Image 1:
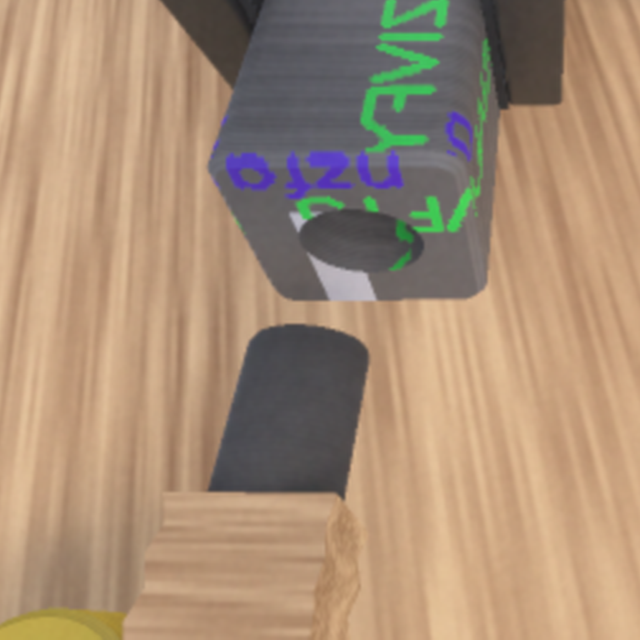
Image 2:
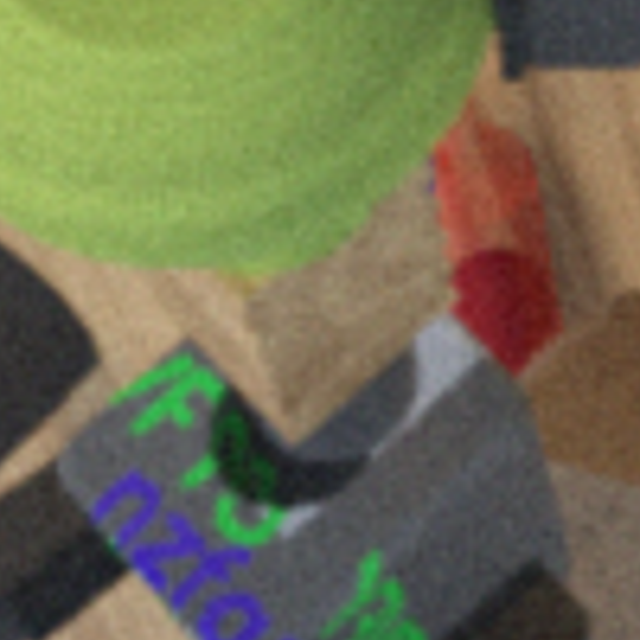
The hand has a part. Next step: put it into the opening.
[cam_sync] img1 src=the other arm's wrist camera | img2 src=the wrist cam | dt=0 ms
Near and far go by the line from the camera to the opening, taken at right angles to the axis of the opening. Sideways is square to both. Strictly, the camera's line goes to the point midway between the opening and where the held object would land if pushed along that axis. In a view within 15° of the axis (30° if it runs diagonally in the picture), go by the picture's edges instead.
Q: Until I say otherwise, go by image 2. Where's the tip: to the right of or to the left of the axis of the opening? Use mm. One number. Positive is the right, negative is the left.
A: 3.8
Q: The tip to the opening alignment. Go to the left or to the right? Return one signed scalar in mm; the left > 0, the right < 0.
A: 3.8
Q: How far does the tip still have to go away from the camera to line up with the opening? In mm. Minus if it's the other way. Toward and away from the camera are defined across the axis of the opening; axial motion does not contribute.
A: 2.8
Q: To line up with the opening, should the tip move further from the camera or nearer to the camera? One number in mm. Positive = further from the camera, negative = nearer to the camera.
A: 2.8
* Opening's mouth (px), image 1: (361, 242)
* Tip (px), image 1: (310, 347)
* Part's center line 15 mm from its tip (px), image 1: (269, 530)
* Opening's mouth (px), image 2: (294, 425)
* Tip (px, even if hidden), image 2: (337, 382)
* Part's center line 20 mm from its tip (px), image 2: (292, 252)
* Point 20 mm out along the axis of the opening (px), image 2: (233, 309)
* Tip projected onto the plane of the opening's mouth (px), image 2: (360, 432)
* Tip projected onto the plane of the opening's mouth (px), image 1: (330, 257)
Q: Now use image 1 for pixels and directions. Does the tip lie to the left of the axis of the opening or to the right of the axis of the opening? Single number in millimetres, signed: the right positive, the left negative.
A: -2.7
